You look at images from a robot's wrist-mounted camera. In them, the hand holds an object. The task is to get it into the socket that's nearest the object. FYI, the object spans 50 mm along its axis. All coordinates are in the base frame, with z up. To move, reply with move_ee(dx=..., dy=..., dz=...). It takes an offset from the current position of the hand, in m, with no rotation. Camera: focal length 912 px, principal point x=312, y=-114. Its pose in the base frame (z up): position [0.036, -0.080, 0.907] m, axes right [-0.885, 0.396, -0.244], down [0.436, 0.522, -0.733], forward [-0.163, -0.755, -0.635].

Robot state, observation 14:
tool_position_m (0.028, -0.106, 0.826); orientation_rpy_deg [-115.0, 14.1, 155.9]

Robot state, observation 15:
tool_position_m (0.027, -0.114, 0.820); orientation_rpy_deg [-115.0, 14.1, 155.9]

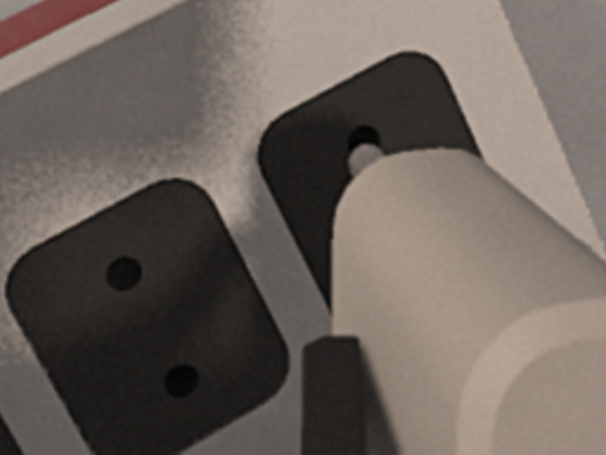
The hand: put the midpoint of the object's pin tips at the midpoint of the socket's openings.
move_ee(dx=-0.007, dy=-0.017, dz=-0.022)
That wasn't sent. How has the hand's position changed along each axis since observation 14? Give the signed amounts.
(-0.001, -0.008, -0.006)
